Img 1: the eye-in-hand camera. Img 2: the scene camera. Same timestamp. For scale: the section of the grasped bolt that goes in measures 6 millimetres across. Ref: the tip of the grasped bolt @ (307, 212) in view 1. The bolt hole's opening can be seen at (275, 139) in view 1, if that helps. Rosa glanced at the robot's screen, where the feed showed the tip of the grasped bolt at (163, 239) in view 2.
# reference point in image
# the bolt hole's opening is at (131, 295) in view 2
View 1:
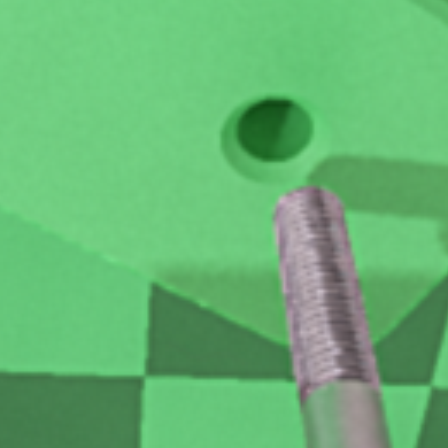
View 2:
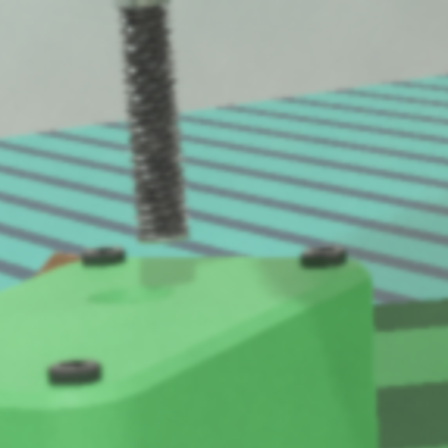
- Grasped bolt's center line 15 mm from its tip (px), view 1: (329, 333)
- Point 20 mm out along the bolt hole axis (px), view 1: (293, 296)
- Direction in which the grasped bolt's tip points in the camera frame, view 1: [-0.03, -0.67, 0.74]
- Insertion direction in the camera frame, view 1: [0.00, -0.68, 0.73]
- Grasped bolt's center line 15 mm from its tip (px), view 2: (150, 87)
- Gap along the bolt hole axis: 0.005 m
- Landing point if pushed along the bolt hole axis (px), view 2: (166, 287)
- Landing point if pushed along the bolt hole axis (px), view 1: (303, 178)
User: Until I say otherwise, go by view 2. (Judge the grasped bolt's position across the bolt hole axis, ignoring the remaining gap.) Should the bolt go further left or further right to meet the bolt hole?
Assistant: left
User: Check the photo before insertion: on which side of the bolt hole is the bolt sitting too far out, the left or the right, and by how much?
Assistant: The right, 4 mm
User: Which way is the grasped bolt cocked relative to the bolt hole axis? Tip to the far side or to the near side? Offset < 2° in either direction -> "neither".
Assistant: neither
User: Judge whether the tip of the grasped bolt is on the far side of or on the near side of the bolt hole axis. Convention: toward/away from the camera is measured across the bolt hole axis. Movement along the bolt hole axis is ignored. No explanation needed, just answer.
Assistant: Far side
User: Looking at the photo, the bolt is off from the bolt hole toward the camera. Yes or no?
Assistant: No
